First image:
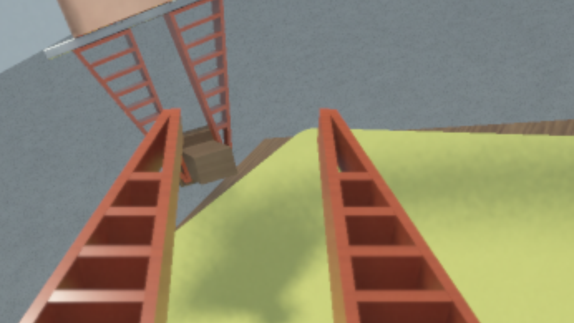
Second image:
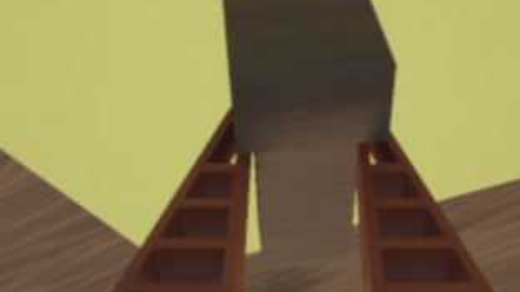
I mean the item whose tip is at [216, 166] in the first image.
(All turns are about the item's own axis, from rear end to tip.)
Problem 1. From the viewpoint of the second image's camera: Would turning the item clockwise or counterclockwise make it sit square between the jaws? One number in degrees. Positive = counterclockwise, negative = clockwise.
-8
